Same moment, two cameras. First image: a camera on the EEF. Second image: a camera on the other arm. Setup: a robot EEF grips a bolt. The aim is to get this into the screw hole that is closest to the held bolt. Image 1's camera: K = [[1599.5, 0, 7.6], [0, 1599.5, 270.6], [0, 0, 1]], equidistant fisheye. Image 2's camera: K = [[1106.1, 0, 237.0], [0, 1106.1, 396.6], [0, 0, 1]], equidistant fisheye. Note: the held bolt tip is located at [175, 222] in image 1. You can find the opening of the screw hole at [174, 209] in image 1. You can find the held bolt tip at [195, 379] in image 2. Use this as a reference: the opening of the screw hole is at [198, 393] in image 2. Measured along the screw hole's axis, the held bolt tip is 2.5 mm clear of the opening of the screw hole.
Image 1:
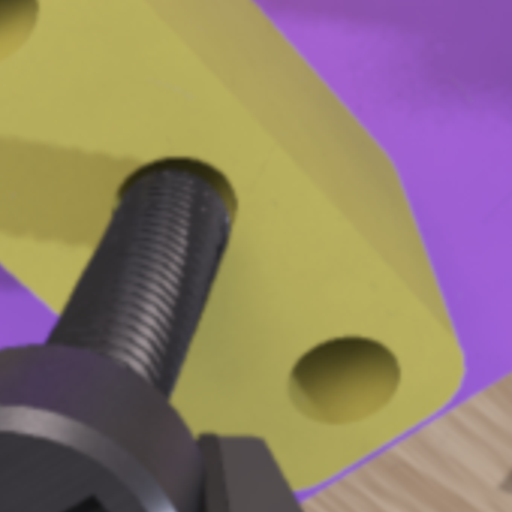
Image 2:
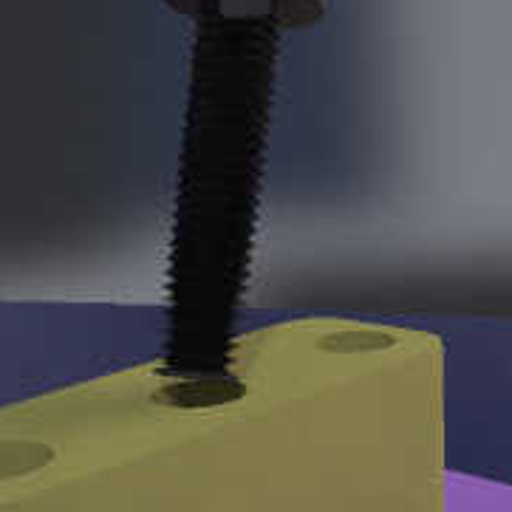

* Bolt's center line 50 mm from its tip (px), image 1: [97, 392]
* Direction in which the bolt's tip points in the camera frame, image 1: [0.26, -0.40, 0.88]
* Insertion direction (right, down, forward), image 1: [0.00, -0.59, 0.81]
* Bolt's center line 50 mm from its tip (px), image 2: [229, 102]
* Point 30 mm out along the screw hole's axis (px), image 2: [184, 224]
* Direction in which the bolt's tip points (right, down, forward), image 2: [-0.12, 0.99, 0.02]
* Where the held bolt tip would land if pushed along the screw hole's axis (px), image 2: [196, 392]
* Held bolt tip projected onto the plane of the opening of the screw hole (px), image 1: [173, 211]
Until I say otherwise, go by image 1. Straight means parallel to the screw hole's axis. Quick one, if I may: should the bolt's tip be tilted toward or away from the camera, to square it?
Toward
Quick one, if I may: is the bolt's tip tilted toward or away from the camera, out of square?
Away
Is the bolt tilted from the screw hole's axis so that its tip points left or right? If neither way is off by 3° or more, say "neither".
Right
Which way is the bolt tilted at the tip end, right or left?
Right
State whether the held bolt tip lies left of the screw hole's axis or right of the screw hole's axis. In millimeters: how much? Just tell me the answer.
Left, 0.2 mm
